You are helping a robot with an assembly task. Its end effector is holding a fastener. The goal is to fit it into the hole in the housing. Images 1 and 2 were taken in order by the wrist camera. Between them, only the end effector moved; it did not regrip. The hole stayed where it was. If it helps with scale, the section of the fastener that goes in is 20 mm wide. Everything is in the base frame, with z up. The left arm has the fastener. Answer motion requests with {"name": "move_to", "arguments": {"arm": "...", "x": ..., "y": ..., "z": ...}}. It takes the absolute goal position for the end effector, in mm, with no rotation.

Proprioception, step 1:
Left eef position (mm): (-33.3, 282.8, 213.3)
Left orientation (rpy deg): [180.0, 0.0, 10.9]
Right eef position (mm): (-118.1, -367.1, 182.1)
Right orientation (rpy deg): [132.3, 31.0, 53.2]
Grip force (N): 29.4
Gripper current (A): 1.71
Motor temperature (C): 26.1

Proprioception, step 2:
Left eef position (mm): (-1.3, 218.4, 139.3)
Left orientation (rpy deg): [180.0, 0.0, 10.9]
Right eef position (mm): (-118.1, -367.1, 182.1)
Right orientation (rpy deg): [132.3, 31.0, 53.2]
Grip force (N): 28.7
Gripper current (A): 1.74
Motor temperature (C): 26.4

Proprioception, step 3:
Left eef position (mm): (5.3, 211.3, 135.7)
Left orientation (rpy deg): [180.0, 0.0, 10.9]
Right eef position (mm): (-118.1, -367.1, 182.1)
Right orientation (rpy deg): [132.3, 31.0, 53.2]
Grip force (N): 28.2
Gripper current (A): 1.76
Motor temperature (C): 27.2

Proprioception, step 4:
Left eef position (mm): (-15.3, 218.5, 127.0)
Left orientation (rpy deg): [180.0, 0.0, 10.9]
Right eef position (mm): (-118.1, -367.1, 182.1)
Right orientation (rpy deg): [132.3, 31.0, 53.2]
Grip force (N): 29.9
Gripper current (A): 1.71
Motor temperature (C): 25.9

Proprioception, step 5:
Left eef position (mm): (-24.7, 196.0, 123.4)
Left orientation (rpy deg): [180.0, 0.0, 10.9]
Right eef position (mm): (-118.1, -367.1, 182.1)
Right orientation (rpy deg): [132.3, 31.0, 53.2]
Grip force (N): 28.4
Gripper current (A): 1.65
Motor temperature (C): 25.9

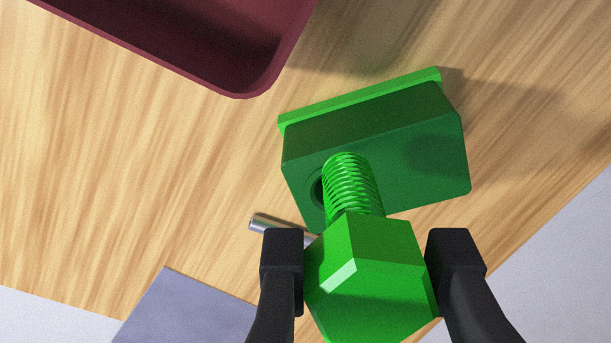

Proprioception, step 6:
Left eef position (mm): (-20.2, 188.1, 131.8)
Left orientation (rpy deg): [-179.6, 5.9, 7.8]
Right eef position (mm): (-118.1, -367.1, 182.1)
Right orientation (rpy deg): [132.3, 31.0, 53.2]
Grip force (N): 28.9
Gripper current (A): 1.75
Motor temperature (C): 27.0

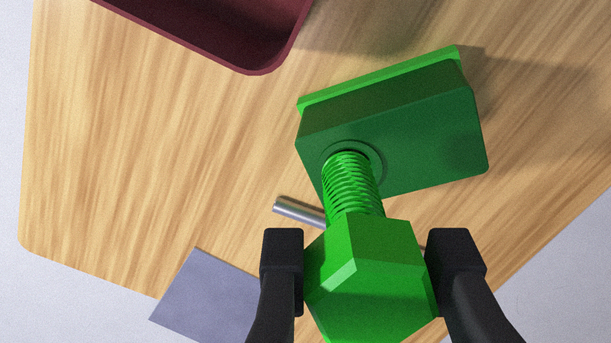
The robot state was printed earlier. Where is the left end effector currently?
(-20.2, 188.1, 131.8)
